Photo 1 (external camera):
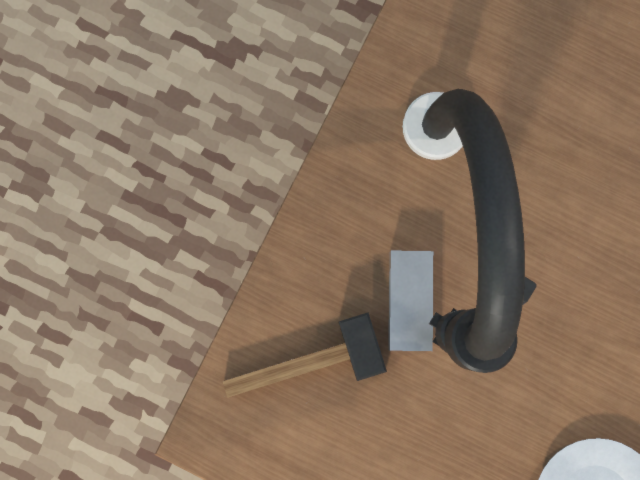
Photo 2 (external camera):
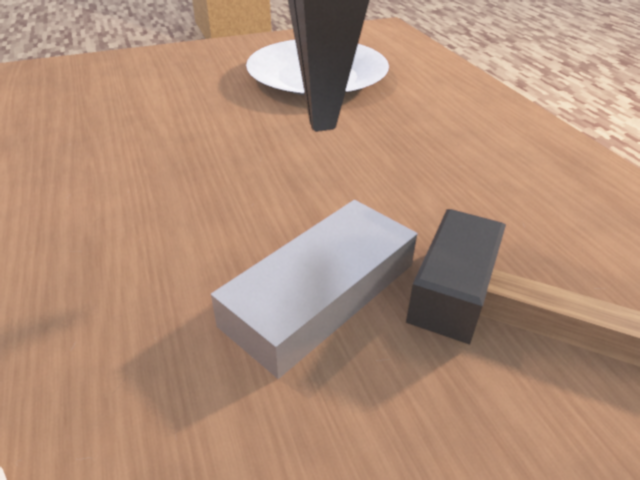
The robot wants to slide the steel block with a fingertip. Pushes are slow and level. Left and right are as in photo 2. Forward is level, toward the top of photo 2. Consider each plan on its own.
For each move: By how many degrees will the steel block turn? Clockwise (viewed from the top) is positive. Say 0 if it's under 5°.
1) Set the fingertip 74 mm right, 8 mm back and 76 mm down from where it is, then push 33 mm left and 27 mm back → 0
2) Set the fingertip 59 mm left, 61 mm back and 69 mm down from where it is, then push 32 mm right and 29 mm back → -23
